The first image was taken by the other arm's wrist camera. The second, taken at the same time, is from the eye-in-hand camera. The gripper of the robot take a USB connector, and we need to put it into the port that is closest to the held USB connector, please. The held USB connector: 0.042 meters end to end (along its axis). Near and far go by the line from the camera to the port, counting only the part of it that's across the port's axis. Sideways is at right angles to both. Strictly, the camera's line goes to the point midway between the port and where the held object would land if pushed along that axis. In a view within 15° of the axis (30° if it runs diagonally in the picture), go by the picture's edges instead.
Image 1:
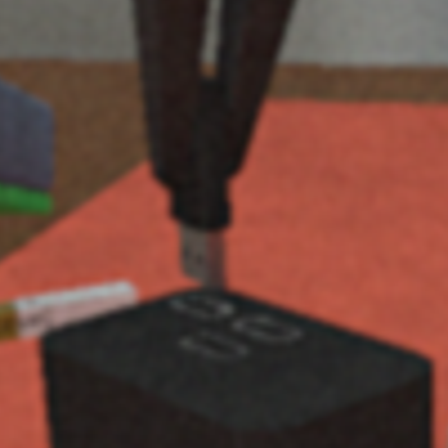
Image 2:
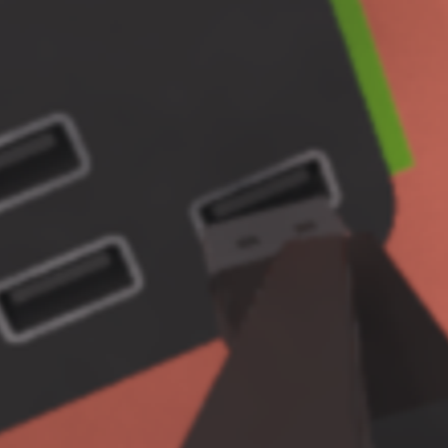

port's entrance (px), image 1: (201, 306)
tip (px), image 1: (204, 280)
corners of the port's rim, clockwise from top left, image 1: (173, 302), (192, 296), (230, 310), (211, 316)
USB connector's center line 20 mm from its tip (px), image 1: (198, 185)
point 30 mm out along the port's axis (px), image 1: (193, 163)
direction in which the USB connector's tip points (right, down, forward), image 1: [0.02, 0.94, 0.35]
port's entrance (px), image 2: (265, 203)
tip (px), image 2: (266, 232)
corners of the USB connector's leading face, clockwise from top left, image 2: (198, 227), (324, 194), (332, 238), (208, 270)
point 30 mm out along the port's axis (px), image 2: (350, 341)
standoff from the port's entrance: 5.9 mm
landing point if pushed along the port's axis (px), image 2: (252, 209)
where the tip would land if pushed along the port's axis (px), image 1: (205, 307)
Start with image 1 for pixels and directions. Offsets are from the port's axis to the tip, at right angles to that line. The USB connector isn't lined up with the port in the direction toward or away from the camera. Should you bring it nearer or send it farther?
Farther
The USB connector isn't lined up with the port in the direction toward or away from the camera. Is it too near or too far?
Too near
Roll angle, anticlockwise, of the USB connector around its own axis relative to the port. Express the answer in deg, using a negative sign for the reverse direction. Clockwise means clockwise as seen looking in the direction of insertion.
-9
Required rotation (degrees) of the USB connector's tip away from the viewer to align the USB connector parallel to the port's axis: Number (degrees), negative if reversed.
0
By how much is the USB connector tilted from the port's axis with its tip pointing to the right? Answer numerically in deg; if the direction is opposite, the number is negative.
0
